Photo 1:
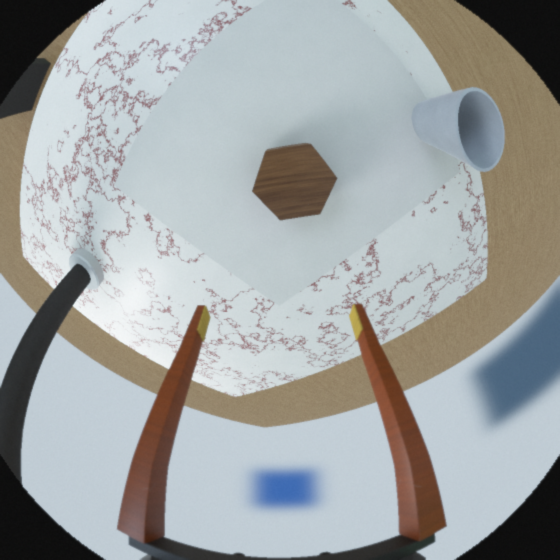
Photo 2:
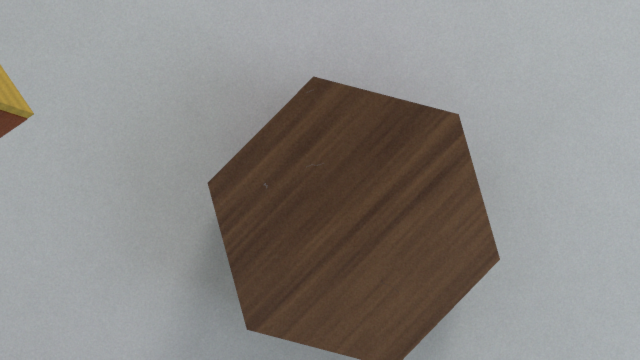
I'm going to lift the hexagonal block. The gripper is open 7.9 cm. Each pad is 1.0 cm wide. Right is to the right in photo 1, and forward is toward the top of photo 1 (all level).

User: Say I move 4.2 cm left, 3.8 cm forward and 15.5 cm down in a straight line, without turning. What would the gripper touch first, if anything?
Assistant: The hexagonal block
